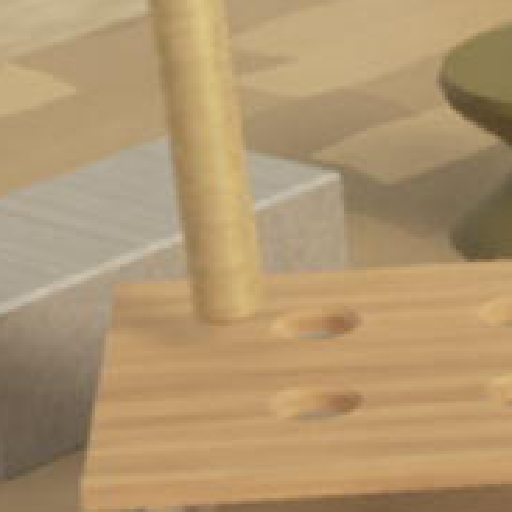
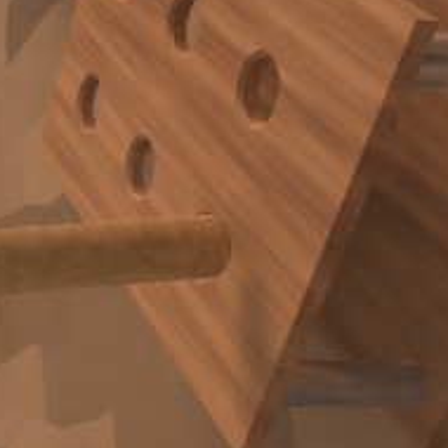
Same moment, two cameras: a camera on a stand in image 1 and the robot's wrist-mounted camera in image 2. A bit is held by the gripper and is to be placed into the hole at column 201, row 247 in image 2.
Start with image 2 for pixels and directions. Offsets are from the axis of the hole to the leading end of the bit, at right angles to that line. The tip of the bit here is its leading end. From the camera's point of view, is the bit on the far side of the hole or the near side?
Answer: The near side
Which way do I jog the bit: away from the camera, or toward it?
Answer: away
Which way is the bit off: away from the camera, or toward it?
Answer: toward
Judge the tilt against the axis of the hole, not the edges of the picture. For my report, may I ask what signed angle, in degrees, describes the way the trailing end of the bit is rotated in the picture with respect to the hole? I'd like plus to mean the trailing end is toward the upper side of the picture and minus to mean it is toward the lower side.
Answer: -6°
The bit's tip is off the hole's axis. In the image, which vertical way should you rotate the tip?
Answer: Down
